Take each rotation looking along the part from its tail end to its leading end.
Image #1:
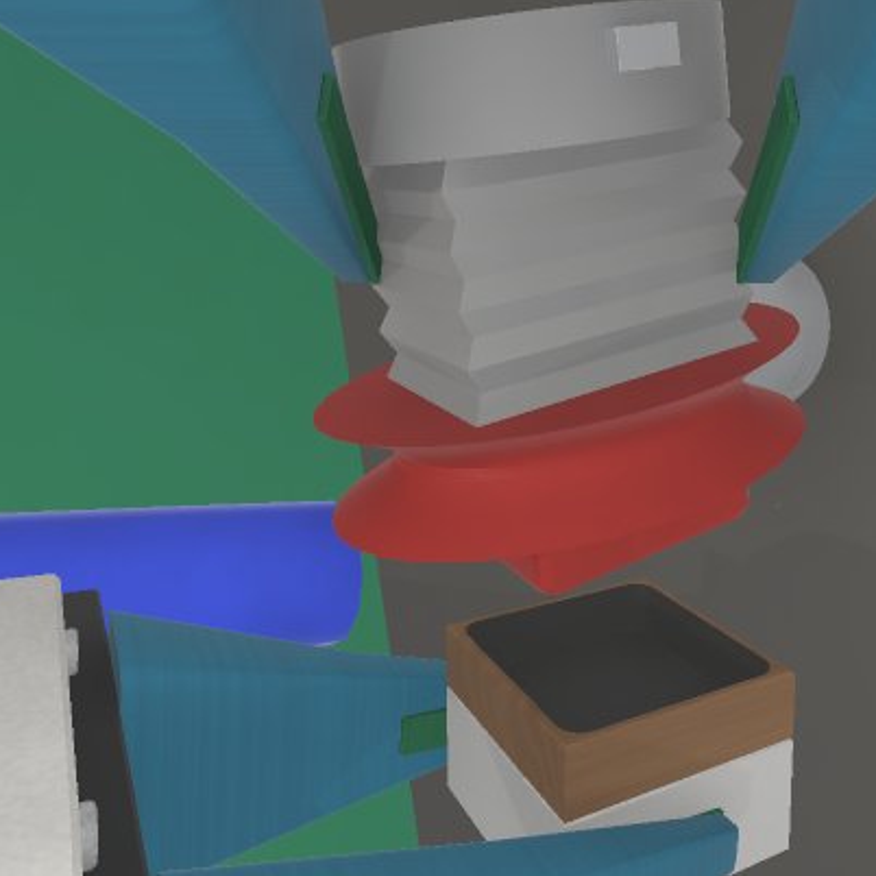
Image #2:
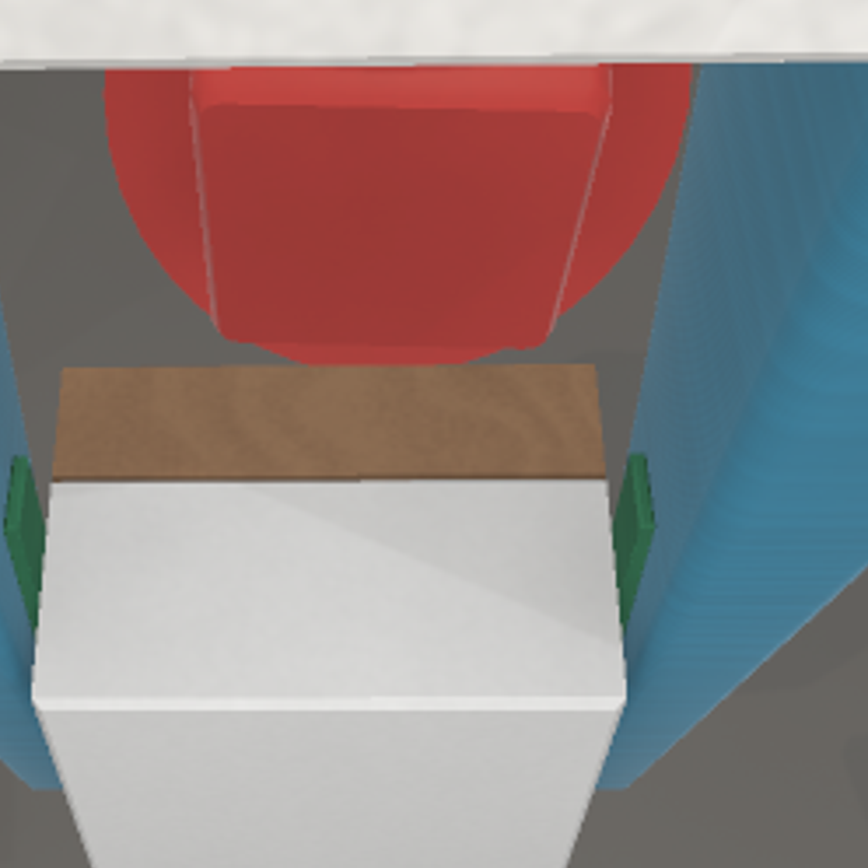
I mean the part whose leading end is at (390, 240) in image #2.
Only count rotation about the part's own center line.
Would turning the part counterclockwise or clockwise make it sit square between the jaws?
clockwise
